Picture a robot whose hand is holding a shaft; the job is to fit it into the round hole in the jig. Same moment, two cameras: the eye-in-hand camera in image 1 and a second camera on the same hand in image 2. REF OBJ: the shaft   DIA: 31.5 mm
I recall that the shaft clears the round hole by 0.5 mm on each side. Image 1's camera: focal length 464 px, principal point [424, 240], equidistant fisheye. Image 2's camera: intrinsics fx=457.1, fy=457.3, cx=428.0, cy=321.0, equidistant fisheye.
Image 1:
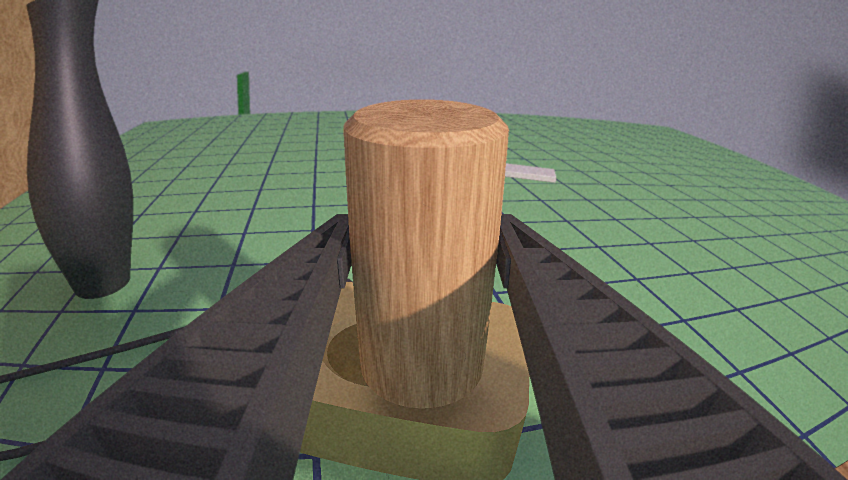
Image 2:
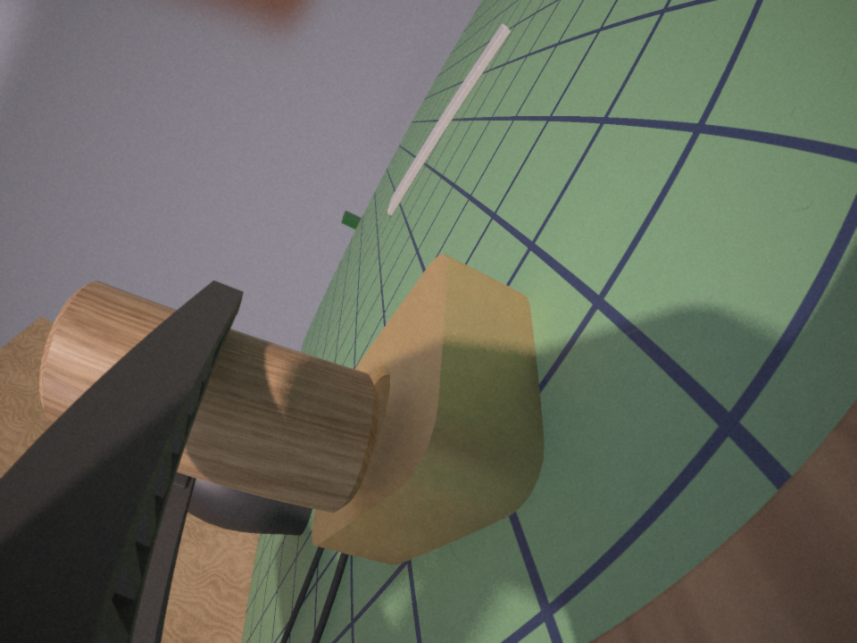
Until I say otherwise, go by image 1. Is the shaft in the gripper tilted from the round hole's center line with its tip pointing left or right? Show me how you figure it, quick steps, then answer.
Tip at [421, 367]
50 mm back along its center line: [425, 186]
If it were straight, that would be at [432, 180]
The difference has a component of 8.3 px left
At about 4.86 px/mm, that's 8.3 / 4.86 = 1.7 mm
Its tail end leans asin(1.7 / 50) = 2° that way, so its tip points right
Answer: right
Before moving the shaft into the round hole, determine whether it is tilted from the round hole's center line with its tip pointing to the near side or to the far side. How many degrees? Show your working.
Tip at [421, 367]
50 mm back along its center line: [425, 186]
If it were straight, that would be at [432, 180]
The difference has a component of 5.7 px to the near side
At about 1.44 px/mm, that's 5.7 / 1.44 = 4.0 mm
Its tail end leans asin(4.0 / 50) = 5° that way, so its tip points to the far side
Answer: 5° to the far side
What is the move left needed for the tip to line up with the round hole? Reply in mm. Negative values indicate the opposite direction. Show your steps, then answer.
Tip at [421, 367], round hole at [382, 345]
Gap along the axis ≈ 4.8 mm
Pushed straight in, it lands at [421, 381]
Its miss has a component of 39.8 px right
Scale that way ≈ 3.6 px/mm
Offset = 39.8 / 3.6 = 11.1 mm
Answer: 11.1
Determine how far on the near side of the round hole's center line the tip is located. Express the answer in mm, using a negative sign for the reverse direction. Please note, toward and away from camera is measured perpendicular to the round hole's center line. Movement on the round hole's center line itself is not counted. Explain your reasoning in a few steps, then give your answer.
Image 1: tip at [421, 367], round hole at [382, 345]
Image 2: tip at [354, 444], round hole at [359, 429]
Let g be the gap along the axis, d the offset away from image 1's camera, and s the offset to the right in image 1
s ≈ 11.1 mm
In image 1 it looks -5.8 mm out along the axis: 0.8 g + 0.6 d - 0.03 s = -5.8
In image 2 it looks 3.4 mm across the axis (down is positive): -0.72 d - 0.69 s = 3.4
Solving: g = 4.7 mm, d = -15.4 mm
Answer: 15.4
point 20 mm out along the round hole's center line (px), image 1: [382, 286]
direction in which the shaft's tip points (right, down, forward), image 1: [-0.01, 0.88, 0.48]
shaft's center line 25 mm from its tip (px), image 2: [242, 412]
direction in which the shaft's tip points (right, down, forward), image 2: [0.88, 0.32, 0.34]
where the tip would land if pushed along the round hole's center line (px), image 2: [374, 450]
